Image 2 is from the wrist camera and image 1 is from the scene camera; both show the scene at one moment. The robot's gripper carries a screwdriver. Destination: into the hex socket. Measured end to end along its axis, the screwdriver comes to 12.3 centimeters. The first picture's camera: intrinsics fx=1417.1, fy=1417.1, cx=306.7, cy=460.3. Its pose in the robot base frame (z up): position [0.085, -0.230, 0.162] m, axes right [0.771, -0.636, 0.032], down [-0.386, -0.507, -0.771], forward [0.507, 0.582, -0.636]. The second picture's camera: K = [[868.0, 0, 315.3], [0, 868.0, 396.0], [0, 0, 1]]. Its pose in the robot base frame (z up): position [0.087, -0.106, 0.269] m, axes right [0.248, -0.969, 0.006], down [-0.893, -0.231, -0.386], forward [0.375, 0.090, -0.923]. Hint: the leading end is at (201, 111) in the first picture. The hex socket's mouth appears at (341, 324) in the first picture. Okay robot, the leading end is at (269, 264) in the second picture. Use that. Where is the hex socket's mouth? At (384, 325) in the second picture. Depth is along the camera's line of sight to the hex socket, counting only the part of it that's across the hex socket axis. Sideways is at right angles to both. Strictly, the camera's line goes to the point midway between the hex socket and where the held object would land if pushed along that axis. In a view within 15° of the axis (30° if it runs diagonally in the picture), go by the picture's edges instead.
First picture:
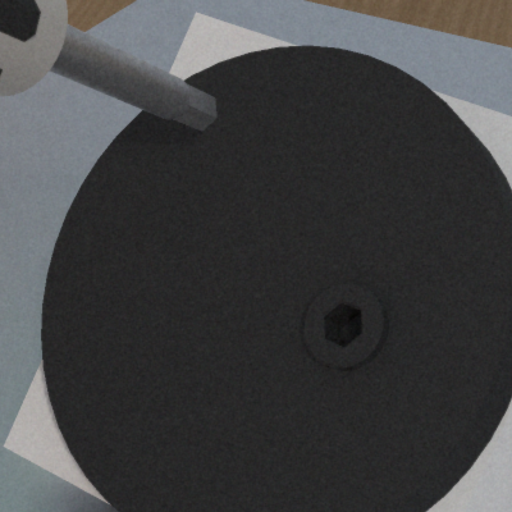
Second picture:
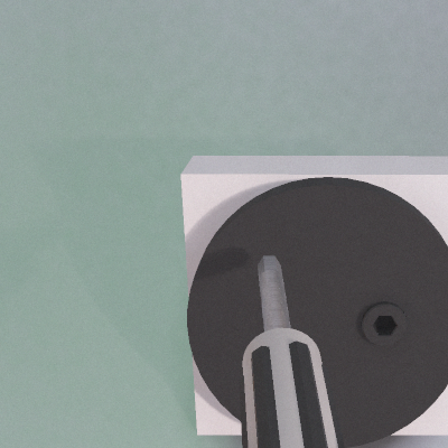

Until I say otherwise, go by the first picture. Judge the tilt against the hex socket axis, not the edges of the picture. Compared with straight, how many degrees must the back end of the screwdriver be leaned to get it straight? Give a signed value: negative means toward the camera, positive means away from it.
+6.7°
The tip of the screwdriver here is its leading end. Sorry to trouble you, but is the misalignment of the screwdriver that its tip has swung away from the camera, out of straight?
Yes
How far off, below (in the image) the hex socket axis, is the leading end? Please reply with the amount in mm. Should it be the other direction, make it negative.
-15.1
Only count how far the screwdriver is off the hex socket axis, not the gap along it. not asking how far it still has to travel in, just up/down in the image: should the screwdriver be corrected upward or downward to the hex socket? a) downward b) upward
a
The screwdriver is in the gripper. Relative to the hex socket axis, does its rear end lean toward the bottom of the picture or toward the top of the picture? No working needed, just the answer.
Down
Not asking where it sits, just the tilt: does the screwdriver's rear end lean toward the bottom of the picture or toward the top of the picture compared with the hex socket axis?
Down
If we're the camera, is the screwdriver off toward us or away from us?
away from us
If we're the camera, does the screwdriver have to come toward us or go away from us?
toward us
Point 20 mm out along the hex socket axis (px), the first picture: (285, 292)
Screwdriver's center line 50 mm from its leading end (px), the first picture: (15, 28)
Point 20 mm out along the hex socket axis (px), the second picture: (390, 352)
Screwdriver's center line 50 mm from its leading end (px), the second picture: (281, 357)
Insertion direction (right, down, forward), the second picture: [-0.01, -0.43, 0.90]
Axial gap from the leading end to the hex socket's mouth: 9.0 mm
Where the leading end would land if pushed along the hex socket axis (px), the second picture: (270, 255)
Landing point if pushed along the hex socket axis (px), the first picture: (228, 131)
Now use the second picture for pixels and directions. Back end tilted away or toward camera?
away
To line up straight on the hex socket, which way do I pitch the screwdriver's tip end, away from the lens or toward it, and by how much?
Away from the lens, 8.0°
